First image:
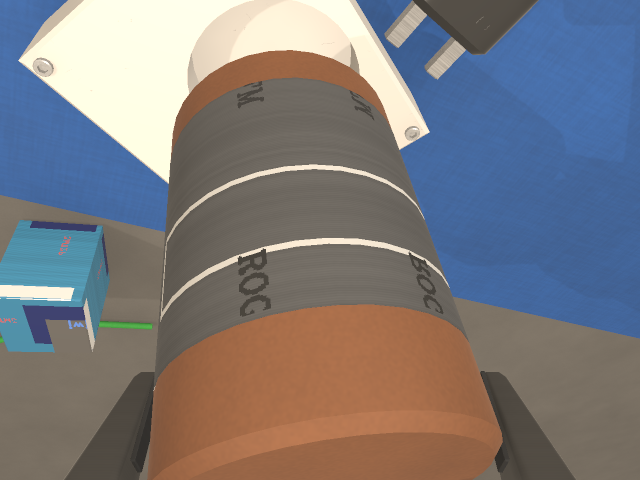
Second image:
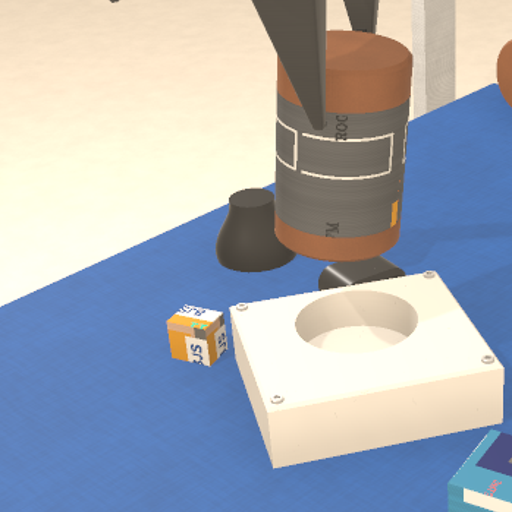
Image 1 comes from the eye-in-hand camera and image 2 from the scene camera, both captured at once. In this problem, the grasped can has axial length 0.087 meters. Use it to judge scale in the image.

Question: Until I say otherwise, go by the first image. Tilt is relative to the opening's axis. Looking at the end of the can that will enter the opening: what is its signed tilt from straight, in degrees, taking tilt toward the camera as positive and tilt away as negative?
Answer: 5°
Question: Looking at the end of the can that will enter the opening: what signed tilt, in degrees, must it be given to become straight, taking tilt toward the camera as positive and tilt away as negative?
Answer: -5°
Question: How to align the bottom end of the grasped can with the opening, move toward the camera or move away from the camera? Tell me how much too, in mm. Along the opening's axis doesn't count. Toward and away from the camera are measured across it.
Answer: Away, 7.3 mm
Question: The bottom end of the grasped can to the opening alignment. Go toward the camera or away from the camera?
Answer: Away
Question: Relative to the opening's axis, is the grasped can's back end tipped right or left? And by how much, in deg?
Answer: Right, 2°
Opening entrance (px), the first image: (275, 87)
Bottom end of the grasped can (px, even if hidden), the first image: (282, 144)
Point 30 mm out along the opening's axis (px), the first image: (280, 136)
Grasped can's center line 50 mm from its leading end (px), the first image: (304, 299)
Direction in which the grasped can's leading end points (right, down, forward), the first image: [-0.14, -0.77, 0.63]
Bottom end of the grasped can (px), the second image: (337, 235)
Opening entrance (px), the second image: (356, 320)
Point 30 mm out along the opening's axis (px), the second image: (353, 264)
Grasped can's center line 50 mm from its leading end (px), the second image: (341, 132)
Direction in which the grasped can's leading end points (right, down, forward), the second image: [-0.04, 0.85, 0.53]
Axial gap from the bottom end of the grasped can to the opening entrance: 44.5 mm
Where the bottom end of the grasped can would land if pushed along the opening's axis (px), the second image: (342, 318)
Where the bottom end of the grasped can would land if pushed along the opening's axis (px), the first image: (275, 67)
